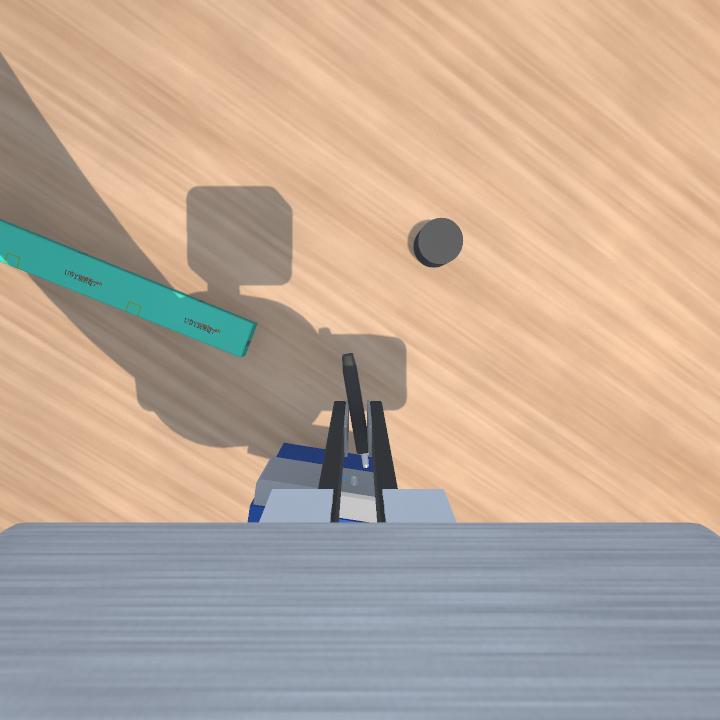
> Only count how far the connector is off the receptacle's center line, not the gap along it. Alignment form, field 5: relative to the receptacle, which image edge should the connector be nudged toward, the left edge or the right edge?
Left edge
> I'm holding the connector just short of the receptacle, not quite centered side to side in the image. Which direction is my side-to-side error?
Rightward.
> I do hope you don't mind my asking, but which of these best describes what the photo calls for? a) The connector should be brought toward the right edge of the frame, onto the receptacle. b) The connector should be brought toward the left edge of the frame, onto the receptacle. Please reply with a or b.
b
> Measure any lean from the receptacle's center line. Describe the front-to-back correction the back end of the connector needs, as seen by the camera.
Leaning away from the camera
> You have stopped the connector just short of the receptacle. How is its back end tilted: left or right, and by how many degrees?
Left, 19°
